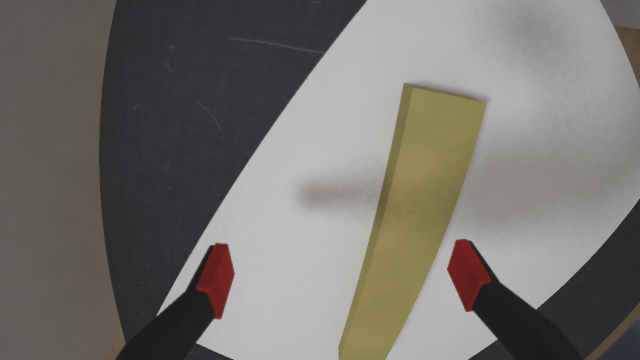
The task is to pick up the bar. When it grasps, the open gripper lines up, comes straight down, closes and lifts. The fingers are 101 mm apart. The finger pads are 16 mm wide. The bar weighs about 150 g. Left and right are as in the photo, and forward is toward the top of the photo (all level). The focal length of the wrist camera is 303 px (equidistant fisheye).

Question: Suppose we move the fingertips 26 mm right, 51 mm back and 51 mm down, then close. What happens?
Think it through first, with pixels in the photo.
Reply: Open fingertips: (299, 267) and (442, 261)
Their height above the table: 5 mm
Way in: clear.
The fingers overlap it by 12 mm from their tips.
Width at the pads: 42 mm
Once gripped, the pads press on it head-on.
Weight: about 150 g
Center of mass: (396, 266), 1 mm horizontally from the middle of where it's gripped
The pads can hold that.
Answer: It's held firmly, and lifts cleanly.

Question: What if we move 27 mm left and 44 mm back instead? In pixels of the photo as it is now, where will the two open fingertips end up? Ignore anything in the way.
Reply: (200, 314) and (383, 318)

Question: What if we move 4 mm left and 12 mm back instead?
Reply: (228, 277) and (437, 274)
